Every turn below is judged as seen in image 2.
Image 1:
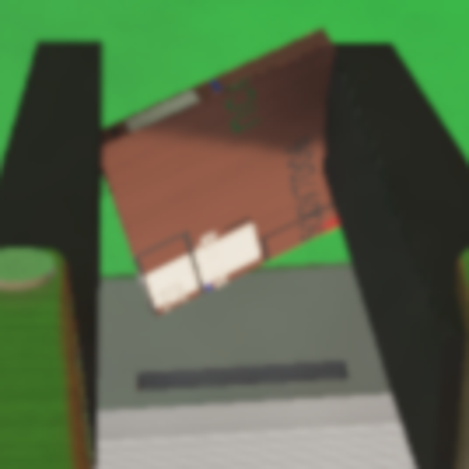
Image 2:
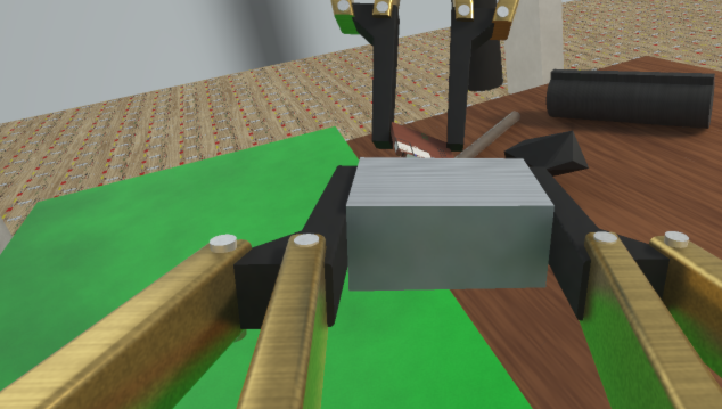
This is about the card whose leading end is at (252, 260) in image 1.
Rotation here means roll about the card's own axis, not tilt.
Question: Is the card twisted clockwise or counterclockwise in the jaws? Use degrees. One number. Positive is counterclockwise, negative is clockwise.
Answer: -23
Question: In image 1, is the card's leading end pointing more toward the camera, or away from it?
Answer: Away
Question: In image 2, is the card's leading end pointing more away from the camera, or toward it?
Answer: Toward
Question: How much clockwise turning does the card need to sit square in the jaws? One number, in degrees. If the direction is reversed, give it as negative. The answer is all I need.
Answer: -23
